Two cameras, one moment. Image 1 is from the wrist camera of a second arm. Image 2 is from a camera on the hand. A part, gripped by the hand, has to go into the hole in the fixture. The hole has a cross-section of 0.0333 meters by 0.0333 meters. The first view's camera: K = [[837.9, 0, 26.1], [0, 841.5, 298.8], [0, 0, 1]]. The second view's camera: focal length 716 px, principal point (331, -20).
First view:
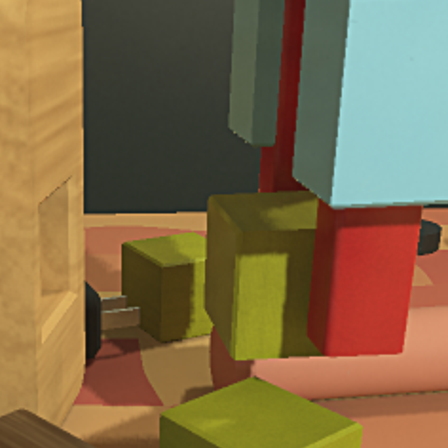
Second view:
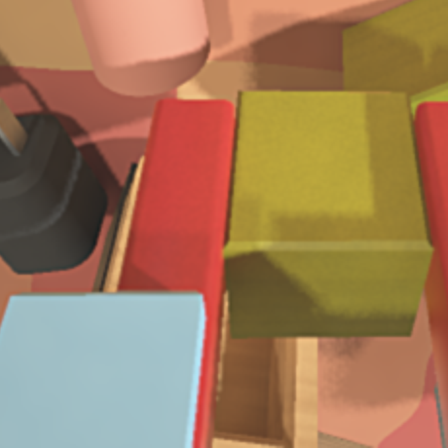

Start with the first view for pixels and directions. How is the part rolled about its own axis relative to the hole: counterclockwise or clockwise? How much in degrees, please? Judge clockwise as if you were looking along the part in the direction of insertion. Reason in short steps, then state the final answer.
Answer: Across its leading end, its midline runs from (216, 329) to (221, 216)
Matched to the hole, that would run from (216, 330) to (220, 215)
So it's rolled about 1° counterclockwise
=> 1° counterclockwise
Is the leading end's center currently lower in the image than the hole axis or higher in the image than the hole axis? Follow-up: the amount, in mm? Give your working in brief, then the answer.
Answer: Leading end at (218, 274), hole at (59, 254)
Gap along the axis ≈ 43.3 mm
Pushed straight in, it lands at (51, 263)
Its miss has a component of 9.3 px toward the bottom of the picture
Scale that way ≈ 3.74 px/mm
Offset = 9.3 / 3.74 = 2.5 mm
=> 2.5 mm lower
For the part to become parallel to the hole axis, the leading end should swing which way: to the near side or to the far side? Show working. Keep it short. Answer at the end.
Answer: If it were straight, the part would be seen about 86° from end-on
It's seen about 103° from end-on
Its rear end leans 103 - 86 = 17° to the far side, so its leading end points to the near side
=> far side
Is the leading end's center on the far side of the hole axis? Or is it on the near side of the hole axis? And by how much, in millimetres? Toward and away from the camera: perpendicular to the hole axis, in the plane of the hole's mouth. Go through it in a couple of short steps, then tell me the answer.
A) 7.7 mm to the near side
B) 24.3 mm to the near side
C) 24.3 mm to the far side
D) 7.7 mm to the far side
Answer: The first view: leading end at (218, 274), hole at (59, 254)
The second view: leading end at (319, 256), hole at (219, 345)
Let g be the gap along the axis, d the offset away from the first view's camera, and s the offset downward in the first view
s ≈ 2.5 mm
In the first view it looks 39.8 mm out along the axis: 0.97 g + 0.26 d = 39.8
In the second view it looks 7.3 mm across the axis (right is positive): -0.99 d - 0.14 s = 7.3
Solving: g = 43.1 mm, d = -7.7 mm
=> A
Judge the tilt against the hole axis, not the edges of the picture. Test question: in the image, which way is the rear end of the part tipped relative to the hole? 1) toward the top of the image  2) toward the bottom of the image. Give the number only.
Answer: 1
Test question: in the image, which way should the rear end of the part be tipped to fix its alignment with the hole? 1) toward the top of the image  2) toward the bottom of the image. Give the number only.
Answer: 2
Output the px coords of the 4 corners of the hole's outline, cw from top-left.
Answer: (40, 210), (74, 180), (75, 291), (44, 334)
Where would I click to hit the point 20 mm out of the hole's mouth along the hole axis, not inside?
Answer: (132, 258)
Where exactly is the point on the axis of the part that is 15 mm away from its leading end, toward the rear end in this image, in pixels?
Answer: (278, 271)
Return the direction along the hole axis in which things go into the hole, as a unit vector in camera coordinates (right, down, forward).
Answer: [-0.95, -0.08, 0.29]
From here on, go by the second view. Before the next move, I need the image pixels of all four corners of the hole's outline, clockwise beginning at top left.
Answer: (160, 263), (291, 288), (285, 437), (131, 416)
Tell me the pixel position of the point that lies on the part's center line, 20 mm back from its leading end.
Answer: (323, 196)
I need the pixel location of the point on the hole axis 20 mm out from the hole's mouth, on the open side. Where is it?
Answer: (245, 304)
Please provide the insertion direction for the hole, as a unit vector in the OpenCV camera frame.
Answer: [-0.36, 0.73, 0.58]
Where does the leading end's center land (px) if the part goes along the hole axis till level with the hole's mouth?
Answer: (253, 351)
